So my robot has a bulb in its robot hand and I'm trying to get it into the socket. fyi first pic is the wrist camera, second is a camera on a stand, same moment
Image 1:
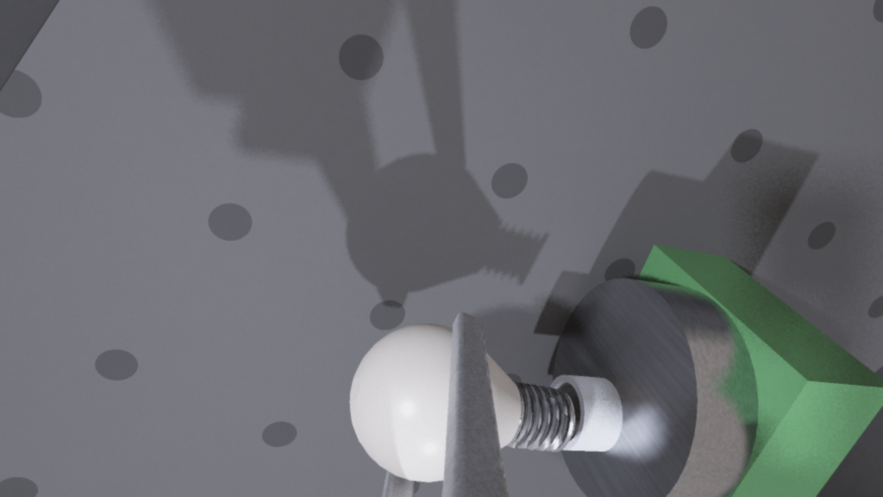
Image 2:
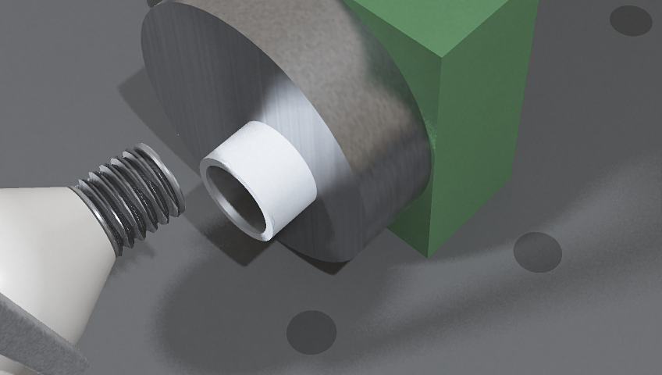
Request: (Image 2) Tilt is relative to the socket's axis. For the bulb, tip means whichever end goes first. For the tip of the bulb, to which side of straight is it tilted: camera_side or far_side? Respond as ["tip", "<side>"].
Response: ["tip", "camera_side"]
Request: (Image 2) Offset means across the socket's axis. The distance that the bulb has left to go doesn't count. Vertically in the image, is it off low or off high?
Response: High
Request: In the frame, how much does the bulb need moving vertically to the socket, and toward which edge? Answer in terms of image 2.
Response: 13 mm, toward the bottom edge
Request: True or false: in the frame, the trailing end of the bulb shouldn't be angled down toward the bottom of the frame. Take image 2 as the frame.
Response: False
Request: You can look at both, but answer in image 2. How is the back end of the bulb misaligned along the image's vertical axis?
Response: Tilted up
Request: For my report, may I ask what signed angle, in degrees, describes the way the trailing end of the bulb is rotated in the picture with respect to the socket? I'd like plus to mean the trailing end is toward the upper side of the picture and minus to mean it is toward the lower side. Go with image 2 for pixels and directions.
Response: +5°
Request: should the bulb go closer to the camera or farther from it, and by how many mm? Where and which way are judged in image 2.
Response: farther from the camera, 7 mm
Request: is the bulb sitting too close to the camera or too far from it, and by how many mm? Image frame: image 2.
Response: too close to the camera, 7 mm
